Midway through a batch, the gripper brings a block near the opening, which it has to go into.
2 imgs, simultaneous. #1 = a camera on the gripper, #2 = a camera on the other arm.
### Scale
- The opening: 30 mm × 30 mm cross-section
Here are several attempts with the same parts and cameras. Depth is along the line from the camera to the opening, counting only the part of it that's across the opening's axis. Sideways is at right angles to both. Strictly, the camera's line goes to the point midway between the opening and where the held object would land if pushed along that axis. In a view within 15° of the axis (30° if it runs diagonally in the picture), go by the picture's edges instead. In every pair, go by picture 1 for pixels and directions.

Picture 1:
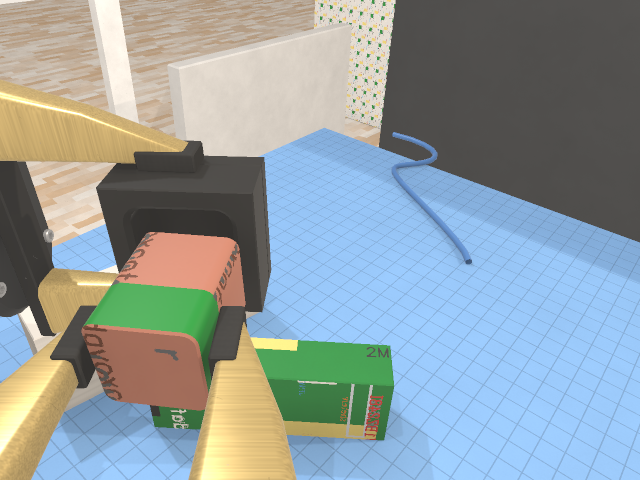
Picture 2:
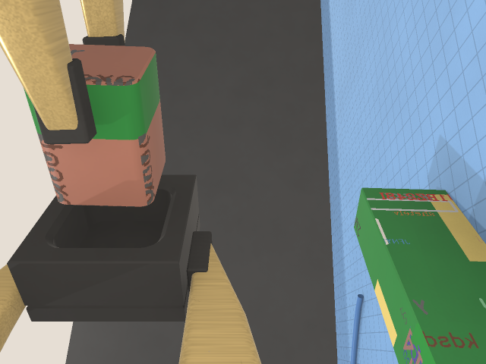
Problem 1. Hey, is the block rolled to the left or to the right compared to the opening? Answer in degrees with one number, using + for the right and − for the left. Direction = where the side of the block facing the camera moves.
0

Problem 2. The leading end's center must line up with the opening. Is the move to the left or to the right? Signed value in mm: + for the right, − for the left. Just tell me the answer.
-5

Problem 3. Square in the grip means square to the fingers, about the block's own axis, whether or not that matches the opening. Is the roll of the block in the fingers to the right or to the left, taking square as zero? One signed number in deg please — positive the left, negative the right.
0

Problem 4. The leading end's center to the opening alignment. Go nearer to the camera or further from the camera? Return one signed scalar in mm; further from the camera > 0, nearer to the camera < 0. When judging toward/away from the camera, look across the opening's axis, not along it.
3

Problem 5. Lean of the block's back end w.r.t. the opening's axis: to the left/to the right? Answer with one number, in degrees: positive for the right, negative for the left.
-3

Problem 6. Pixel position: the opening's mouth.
[184, 255]

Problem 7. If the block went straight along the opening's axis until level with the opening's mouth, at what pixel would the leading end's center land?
[203, 255]

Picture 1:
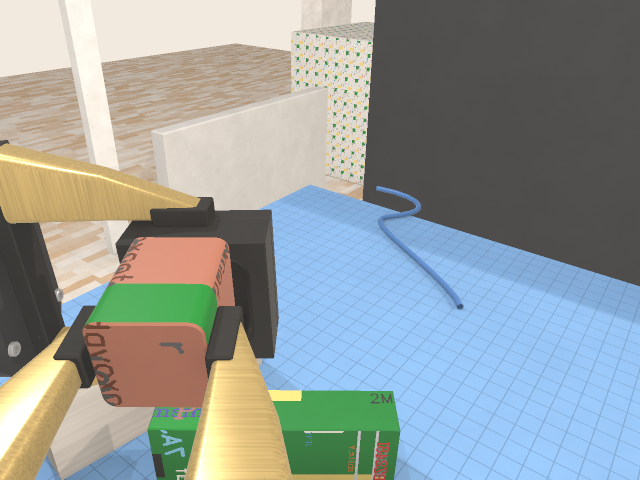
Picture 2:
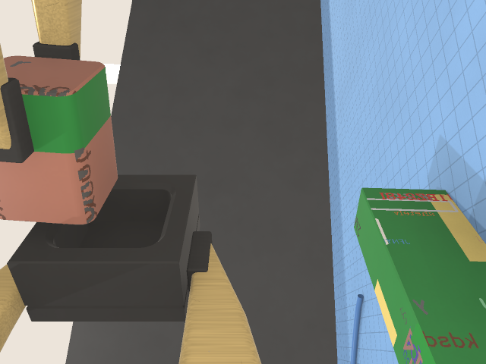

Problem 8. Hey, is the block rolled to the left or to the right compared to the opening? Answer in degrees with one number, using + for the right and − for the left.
1

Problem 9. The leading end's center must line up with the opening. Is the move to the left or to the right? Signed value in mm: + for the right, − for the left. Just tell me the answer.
7

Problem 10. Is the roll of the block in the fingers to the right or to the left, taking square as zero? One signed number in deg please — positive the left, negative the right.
0

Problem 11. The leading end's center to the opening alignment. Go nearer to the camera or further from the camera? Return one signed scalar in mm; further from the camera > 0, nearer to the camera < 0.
13

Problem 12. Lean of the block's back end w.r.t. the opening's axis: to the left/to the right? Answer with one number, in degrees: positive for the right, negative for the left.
2

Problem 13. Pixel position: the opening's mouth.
[199, 305]

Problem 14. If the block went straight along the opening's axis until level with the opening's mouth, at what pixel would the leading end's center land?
[190, 264]

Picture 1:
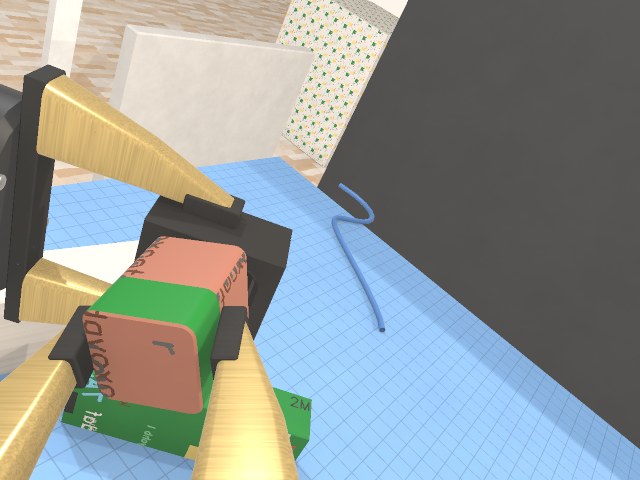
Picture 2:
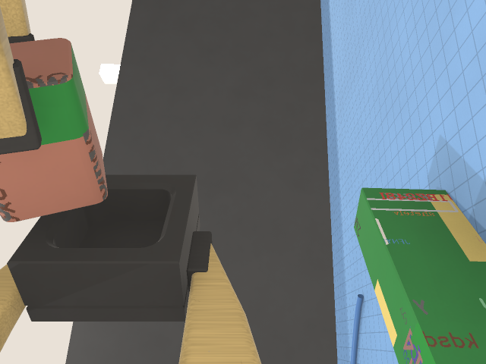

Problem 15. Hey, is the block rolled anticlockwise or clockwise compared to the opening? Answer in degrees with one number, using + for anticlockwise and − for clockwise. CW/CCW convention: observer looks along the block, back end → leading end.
19

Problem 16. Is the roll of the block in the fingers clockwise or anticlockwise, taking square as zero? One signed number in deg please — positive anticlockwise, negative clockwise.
-2

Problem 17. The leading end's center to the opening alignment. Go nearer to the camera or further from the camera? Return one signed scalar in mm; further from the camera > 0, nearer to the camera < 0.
15

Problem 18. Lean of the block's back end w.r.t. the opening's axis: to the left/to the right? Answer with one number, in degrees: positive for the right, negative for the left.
-9

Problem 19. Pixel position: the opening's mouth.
[198, 297]

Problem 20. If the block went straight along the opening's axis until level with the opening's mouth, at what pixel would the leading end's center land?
[211, 261]

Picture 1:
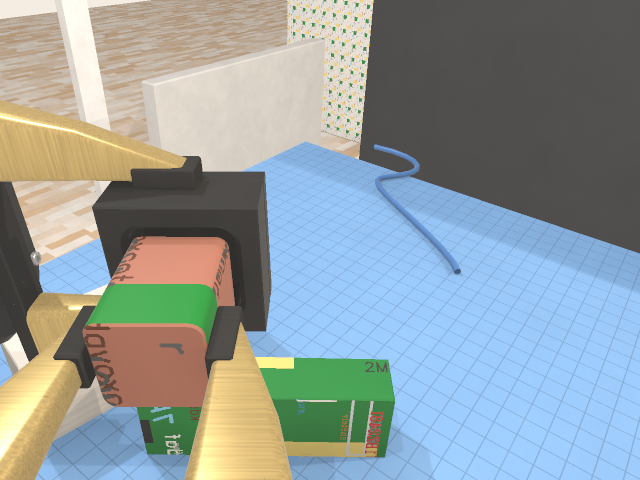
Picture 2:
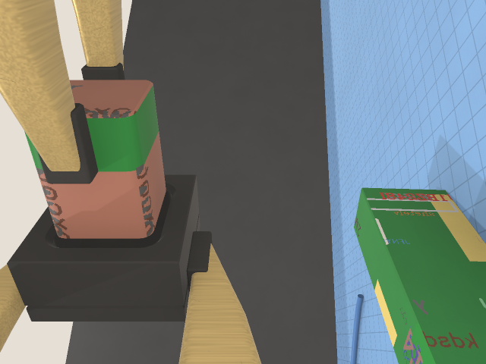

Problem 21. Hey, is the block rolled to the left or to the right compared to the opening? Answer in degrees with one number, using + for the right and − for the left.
0

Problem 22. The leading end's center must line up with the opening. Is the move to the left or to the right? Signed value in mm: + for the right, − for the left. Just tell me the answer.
0

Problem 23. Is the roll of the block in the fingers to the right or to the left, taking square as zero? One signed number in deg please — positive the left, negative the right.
0

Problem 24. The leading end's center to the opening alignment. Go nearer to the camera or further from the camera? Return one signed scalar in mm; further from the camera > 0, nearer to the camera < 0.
0

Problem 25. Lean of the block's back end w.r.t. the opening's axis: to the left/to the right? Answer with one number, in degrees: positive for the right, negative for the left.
0

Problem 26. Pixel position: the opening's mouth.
[185, 275]

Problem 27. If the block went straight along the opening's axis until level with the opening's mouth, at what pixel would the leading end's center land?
[185, 275]
